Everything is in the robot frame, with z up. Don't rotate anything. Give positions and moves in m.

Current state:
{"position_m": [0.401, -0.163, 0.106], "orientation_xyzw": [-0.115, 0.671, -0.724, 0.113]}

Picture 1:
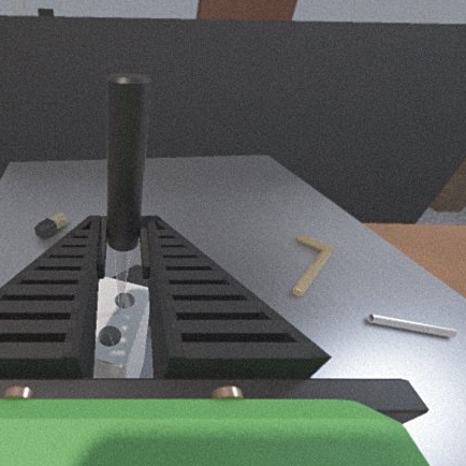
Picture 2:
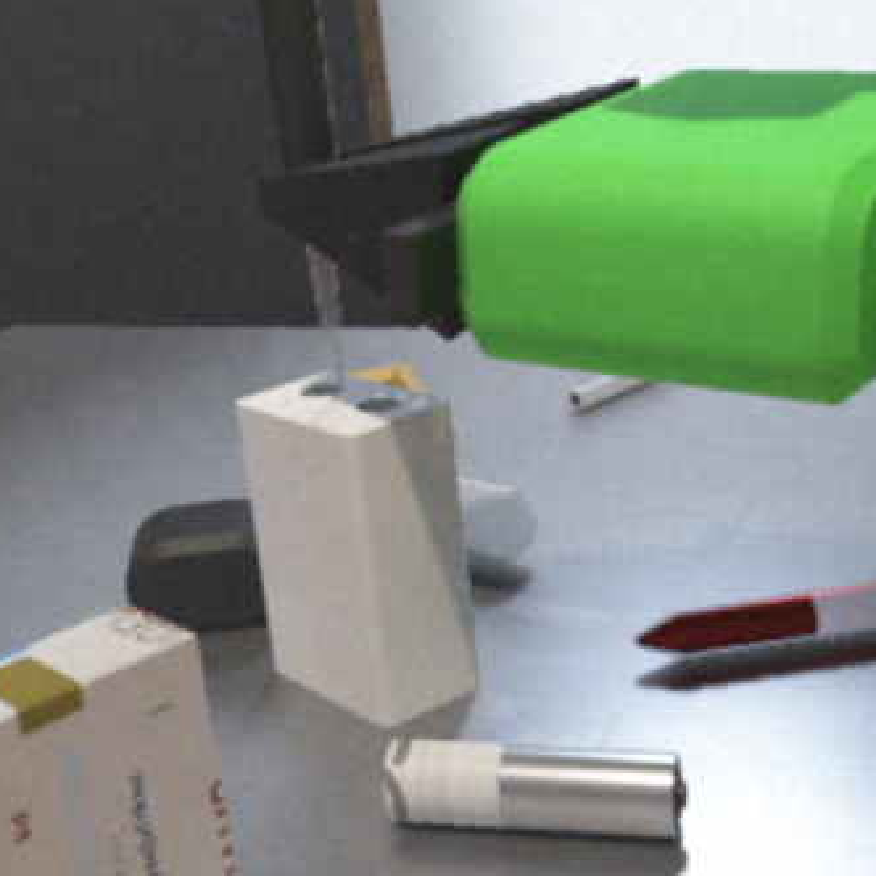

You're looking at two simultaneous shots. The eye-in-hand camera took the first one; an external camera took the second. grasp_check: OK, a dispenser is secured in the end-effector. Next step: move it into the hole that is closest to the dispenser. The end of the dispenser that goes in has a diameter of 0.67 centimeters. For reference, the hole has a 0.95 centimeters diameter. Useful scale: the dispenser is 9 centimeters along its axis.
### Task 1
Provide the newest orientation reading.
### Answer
[-0.115, 0.671, -0.724, 0.113]

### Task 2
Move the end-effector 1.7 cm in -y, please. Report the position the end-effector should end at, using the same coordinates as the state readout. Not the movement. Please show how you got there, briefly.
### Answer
Now at [0.401, -0.163, 0.106]
Move by [0.000, -0.017, 0.000]
x: 0.401 + 0.000 = 0.401
y: -0.163 - 0.017 = -0.180
z: 0.106 + 0.000 = 0.106
Final answer: [0.401, -0.180, 0.106]
